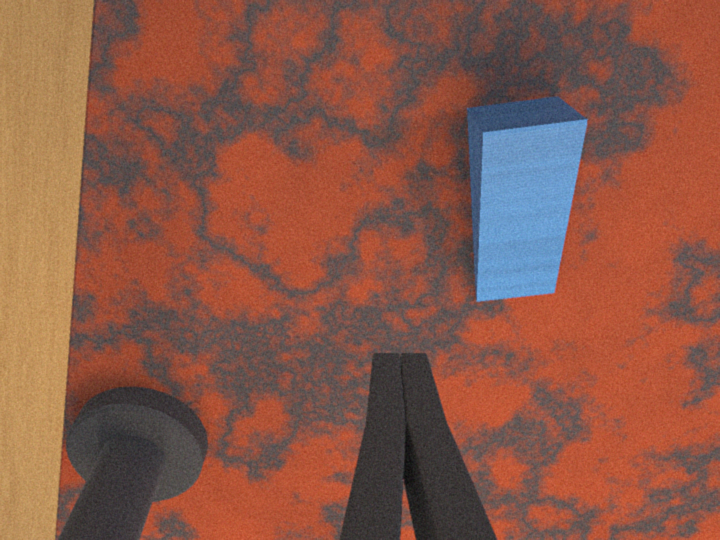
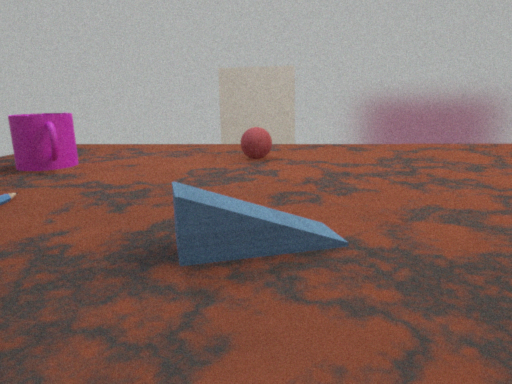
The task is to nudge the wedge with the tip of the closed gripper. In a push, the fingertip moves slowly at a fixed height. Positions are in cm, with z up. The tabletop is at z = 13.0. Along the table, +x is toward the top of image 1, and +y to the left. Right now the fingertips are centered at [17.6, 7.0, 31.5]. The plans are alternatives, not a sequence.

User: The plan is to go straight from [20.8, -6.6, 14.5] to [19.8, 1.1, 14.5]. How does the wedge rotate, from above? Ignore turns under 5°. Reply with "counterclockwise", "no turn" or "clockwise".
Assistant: counterclockwise

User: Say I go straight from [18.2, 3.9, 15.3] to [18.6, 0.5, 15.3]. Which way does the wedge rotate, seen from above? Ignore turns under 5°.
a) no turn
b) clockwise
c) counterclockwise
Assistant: b

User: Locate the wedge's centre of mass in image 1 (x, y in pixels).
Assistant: [519, 187]

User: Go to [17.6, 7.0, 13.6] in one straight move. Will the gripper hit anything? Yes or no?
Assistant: No

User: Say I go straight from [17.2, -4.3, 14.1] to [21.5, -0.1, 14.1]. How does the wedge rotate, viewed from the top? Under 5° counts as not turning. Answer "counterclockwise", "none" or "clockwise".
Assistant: counterclockwise

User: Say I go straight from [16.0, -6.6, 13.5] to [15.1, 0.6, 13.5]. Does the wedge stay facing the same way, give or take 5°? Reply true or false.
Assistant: false

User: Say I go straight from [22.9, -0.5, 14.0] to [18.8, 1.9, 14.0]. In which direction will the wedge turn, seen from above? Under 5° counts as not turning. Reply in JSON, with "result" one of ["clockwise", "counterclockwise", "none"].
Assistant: {"result": "counterclockwise"}

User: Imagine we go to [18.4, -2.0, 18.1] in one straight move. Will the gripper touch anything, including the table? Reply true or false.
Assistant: false

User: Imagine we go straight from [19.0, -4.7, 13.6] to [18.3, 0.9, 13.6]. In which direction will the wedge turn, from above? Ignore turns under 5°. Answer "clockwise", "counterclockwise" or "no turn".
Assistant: counterclockwise

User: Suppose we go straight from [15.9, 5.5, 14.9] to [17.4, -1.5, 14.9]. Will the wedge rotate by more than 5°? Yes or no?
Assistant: Yes

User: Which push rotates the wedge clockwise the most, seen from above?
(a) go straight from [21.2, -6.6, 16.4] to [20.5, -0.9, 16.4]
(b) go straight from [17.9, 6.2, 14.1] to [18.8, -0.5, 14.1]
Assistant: (b)

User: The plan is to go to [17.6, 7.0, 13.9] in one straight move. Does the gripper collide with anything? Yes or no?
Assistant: No
